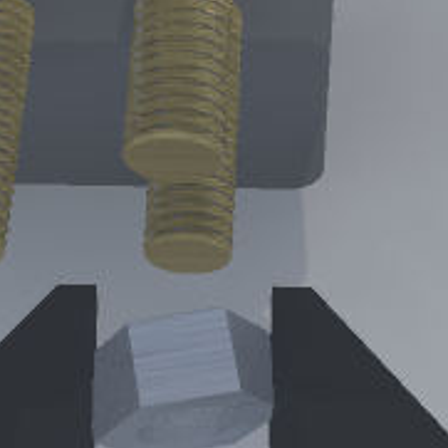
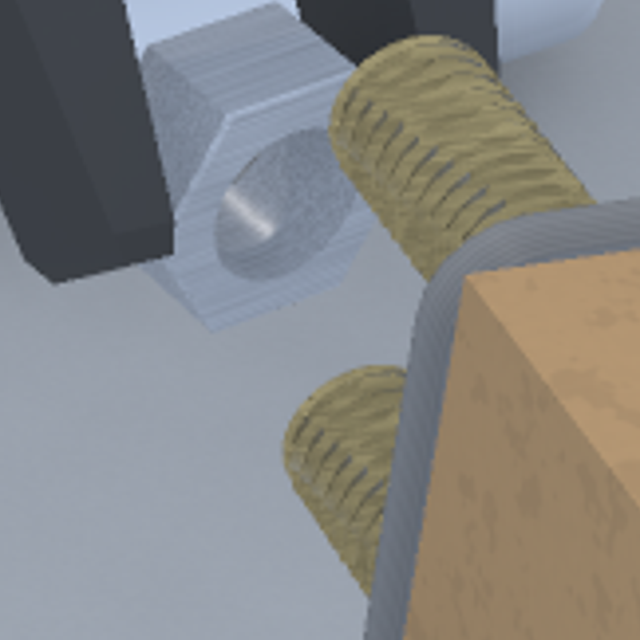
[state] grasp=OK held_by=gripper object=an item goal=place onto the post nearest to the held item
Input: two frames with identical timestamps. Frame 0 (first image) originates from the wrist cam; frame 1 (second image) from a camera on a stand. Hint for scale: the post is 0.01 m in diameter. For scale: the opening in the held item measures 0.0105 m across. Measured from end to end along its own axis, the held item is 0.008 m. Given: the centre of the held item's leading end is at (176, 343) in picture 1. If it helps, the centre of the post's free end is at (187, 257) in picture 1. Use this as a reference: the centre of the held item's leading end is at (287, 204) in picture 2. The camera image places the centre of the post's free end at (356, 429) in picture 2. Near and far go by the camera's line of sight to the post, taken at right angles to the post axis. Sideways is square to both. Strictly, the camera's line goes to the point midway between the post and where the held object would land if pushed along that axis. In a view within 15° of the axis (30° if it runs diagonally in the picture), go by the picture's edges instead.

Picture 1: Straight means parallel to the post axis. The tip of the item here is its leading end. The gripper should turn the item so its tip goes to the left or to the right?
So the tip goes to the right.
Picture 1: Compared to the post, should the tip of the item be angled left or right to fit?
Right.
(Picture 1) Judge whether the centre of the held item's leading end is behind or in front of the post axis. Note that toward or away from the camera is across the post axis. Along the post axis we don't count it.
in front
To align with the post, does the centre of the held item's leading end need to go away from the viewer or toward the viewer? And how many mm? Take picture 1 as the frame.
away, 7 mm
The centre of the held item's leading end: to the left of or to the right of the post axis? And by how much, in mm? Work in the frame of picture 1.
left, 1 mm
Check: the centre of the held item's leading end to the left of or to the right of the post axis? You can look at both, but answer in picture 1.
left
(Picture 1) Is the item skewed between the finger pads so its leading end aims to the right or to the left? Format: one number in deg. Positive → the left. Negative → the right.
+10.3
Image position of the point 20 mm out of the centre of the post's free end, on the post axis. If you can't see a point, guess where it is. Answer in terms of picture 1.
(176, 440)
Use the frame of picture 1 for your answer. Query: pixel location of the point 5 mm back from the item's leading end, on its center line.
(184, 392)
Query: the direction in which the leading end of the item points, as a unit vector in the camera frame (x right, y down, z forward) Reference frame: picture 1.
[-0.19, -0.85, 0.49]
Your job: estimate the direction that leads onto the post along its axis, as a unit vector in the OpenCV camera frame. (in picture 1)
[0.03, -0.87, 0.50]
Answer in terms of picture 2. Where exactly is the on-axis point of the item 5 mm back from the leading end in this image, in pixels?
(238, 162)
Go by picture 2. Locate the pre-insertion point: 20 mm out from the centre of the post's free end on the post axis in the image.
(225, 239)
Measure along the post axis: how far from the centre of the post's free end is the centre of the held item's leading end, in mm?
13 mm
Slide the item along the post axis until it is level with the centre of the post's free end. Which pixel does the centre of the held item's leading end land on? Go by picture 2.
(373, 324)
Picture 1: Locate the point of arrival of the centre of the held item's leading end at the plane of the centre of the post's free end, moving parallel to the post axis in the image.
(183, 228)
